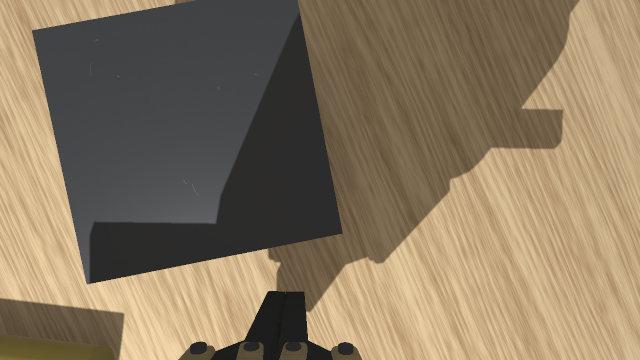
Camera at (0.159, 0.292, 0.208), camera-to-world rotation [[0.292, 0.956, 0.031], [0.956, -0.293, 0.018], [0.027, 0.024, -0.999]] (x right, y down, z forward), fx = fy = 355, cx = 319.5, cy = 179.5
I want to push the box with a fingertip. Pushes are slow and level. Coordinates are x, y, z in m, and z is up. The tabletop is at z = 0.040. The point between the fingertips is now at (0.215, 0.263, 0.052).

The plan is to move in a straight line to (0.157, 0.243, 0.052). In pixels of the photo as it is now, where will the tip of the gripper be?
(202, 201)

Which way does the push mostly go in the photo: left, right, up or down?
up

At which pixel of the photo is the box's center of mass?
(223, 144)

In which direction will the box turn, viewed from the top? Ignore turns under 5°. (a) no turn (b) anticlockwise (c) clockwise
c
